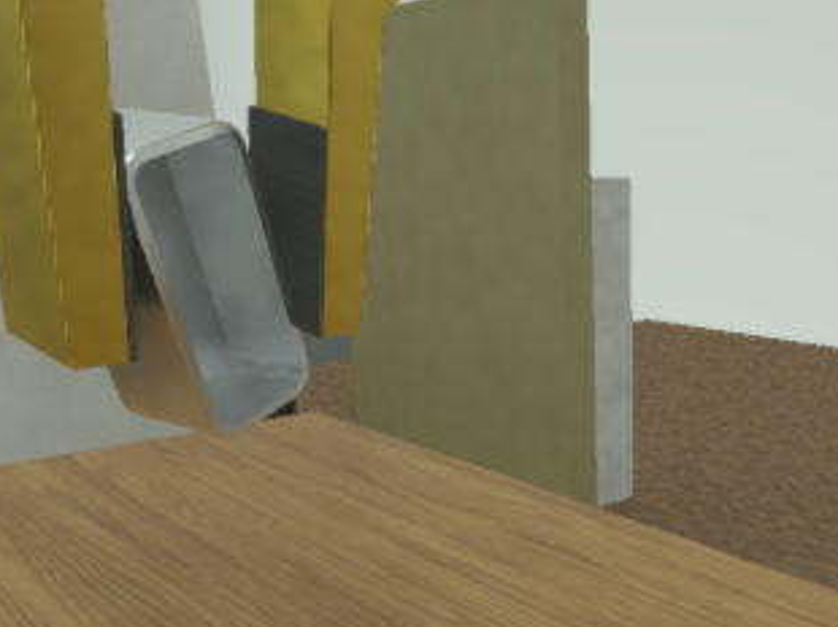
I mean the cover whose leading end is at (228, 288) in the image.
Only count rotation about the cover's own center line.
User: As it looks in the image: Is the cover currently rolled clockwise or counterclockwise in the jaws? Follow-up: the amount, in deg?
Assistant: 17° counterclockwise
